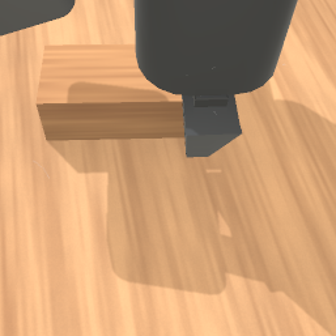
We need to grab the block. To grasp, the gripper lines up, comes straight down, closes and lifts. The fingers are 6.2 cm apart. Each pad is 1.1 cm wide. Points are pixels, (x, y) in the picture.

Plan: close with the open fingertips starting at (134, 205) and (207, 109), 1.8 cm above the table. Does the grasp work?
No
